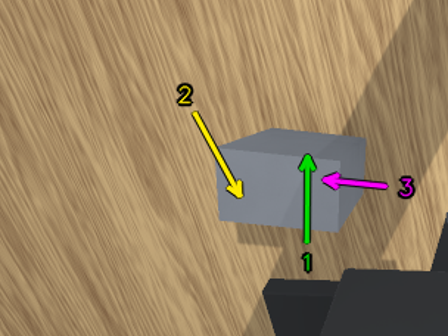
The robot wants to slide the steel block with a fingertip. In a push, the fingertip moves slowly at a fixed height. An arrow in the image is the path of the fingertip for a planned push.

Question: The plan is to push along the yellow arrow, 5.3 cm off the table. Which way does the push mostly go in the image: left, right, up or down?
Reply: down

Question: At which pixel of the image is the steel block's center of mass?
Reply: (301, 174)

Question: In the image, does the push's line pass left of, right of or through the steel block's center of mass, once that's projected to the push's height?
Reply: Left of it

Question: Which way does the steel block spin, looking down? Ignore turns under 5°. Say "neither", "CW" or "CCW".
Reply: CCW
